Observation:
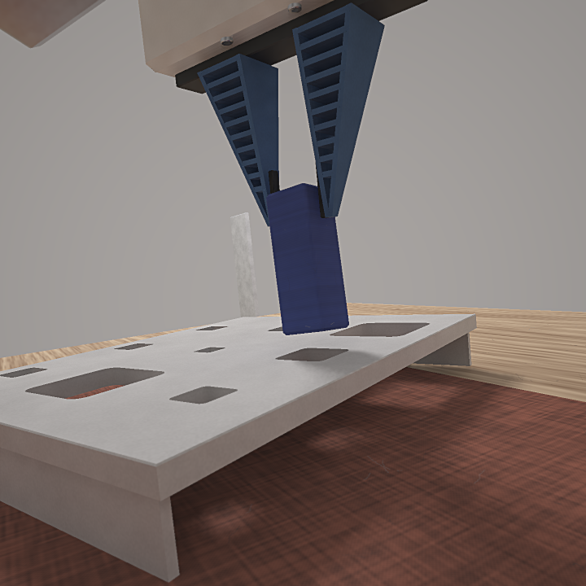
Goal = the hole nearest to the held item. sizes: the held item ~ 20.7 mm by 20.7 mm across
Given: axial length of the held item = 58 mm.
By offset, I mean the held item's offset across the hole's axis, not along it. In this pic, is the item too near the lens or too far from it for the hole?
Too far
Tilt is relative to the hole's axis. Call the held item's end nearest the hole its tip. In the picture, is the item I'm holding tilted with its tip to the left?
No
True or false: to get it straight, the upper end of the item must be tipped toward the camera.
True
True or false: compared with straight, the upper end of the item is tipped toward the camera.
False
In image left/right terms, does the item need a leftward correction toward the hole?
Yes
